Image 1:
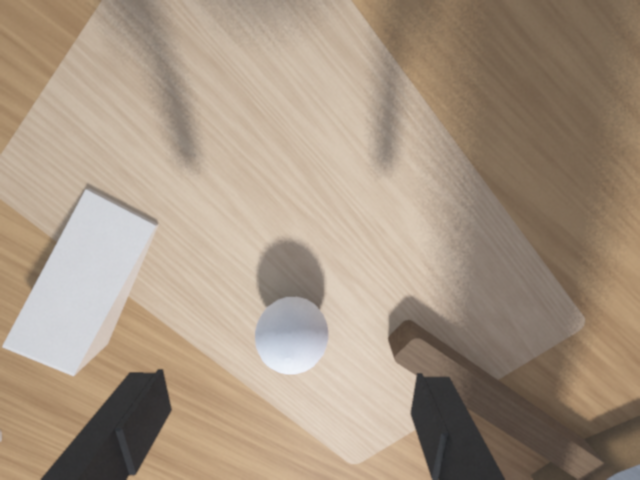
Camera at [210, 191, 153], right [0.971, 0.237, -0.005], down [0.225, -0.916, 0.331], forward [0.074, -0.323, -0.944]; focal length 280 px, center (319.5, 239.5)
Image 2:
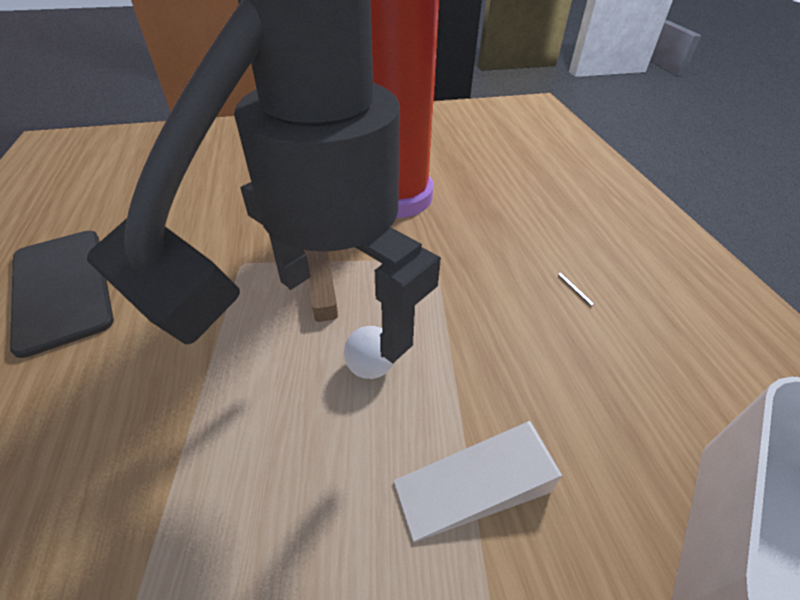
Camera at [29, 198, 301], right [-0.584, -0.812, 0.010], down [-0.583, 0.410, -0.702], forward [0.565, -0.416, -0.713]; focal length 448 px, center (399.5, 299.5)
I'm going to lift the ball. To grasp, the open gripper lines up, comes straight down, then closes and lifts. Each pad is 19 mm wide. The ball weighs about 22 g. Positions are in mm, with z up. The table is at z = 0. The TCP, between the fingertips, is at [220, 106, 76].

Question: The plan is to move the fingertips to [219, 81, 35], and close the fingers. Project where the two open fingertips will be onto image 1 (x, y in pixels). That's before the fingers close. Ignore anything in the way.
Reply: [203, 359] and [370, 362]

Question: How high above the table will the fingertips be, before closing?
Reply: 35 mm

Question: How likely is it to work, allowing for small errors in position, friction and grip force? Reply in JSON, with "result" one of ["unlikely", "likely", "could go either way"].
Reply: {"result": "unlikely"}
